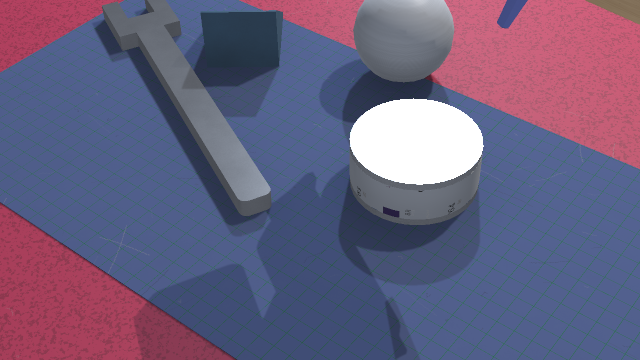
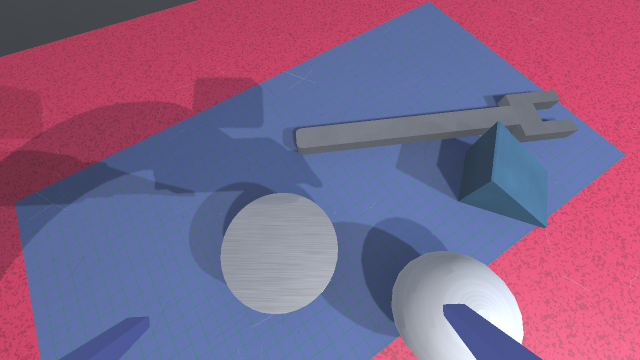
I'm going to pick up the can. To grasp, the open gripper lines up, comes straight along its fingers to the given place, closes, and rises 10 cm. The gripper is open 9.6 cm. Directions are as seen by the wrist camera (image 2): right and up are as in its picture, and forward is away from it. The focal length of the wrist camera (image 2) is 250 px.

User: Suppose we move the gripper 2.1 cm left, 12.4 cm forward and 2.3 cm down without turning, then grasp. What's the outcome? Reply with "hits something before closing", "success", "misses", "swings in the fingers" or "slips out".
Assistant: success

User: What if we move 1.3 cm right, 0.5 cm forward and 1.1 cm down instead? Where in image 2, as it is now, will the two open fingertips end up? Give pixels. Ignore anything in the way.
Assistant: (196, 345) and (473, 334)

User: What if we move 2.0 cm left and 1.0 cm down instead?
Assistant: (89, 351) and (382, 339)

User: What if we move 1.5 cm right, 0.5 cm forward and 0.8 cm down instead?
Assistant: (203, 335) and (479, 324)

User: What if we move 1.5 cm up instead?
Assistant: (149, 275) and (443, 263)

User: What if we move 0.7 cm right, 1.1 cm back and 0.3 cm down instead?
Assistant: (146, 355) and (487, 341)

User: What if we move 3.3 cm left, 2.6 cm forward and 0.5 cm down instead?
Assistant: (114, 299) and (337, 290)
